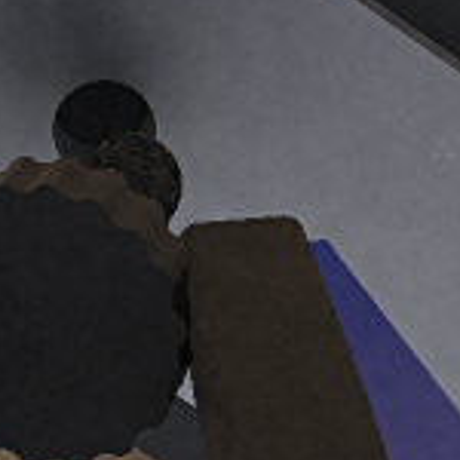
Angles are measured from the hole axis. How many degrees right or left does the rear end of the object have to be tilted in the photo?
16° right.
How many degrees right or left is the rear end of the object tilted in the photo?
16° left.
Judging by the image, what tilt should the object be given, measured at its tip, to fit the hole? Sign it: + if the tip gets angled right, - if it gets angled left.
-16°
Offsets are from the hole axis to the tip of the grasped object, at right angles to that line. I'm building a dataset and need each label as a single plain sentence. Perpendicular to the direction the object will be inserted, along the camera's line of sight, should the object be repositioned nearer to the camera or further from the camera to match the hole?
It should be repositioned nearer to the camera.
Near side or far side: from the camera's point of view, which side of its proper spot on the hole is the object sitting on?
Far side
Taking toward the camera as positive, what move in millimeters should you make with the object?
1.4 mm
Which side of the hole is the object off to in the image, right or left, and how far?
Right, 2.0 mm
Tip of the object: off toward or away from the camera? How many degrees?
Away, 4°
